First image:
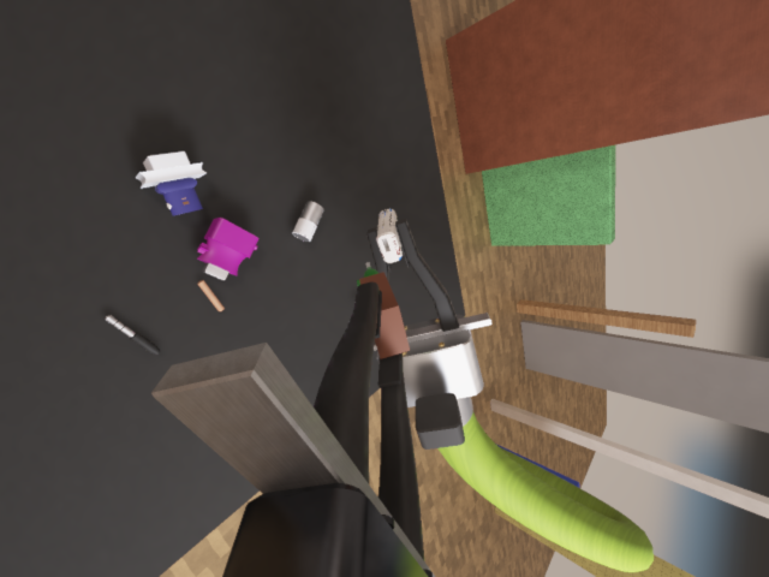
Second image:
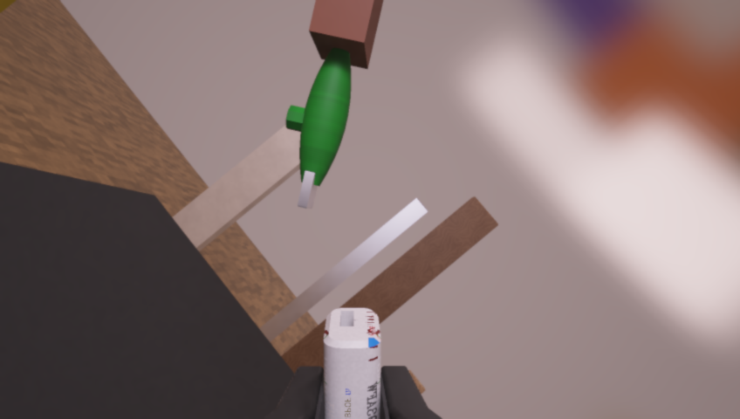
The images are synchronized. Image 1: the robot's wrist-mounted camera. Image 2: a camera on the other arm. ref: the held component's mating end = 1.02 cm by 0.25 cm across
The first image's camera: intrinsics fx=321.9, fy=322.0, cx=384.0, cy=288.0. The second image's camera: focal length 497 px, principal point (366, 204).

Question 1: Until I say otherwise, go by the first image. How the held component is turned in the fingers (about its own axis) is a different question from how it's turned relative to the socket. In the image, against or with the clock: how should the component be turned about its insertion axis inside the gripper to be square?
against the clock
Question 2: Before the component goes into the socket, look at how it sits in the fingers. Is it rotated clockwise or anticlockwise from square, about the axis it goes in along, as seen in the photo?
It's rotated clockwise from square.
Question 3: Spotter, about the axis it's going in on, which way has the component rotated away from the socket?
Clockwise
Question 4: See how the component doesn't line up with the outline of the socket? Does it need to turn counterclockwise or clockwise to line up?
counterclockwise
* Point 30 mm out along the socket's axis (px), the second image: (347, 210)
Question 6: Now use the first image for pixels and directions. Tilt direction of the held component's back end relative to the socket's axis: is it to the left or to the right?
Right
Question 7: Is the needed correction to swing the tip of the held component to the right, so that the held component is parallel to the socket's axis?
Yes
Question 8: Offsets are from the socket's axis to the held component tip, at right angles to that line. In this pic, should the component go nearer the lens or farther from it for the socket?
Nearer
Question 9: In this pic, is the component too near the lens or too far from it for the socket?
Too far
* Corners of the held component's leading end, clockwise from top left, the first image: (365, 263), (369, 262), (372, 275), (369, 276)
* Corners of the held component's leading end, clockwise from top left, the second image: (297, 206), (303, 206), (312, 208), (306, 208)
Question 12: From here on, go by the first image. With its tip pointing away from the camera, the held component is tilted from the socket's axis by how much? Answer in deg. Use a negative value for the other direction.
12.5
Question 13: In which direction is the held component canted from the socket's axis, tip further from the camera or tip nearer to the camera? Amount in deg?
12.5° further
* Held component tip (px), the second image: (305, 207)
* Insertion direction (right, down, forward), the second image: [-0.01, 0.99, 0.15]
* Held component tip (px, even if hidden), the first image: (369, 269)
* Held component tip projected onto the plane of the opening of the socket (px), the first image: (371, 248)
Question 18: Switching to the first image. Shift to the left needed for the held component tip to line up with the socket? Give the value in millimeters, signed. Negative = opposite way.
-10.6
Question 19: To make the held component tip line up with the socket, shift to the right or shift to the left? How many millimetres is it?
10.6 mm right
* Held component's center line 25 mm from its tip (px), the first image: (373, 282)
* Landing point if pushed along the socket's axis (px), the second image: (306, 317)
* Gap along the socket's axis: 30.7 mm
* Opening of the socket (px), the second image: (347, 318)
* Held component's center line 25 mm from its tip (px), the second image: (326, 116)
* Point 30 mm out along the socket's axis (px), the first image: (385, 265)
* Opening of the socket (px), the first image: (386, 245)
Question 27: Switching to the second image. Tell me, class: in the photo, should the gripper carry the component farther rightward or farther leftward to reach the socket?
It should carry it farther rightward.
